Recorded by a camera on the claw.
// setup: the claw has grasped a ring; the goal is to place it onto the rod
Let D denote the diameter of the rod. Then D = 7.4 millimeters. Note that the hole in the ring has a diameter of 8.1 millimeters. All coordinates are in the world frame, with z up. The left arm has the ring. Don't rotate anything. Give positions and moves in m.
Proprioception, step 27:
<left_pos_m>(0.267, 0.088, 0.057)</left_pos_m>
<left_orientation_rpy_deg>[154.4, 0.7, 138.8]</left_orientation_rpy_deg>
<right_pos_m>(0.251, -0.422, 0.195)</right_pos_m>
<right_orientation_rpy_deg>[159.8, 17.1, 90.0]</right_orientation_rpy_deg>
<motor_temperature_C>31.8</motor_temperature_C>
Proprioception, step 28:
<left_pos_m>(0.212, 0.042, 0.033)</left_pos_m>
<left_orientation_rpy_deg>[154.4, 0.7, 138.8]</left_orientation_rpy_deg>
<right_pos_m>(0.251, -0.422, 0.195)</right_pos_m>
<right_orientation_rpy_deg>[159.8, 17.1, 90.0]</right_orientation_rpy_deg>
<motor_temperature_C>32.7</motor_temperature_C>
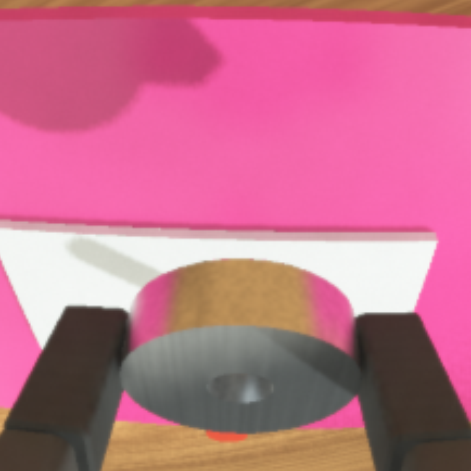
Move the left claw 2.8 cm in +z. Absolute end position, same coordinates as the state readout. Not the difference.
(0.212, 0.042, 0.061)
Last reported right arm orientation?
[159.8, 17.1, 90.0]
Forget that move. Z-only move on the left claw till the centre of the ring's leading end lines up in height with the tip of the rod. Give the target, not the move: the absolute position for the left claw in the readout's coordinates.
(0.212, 0.042, 0.033)
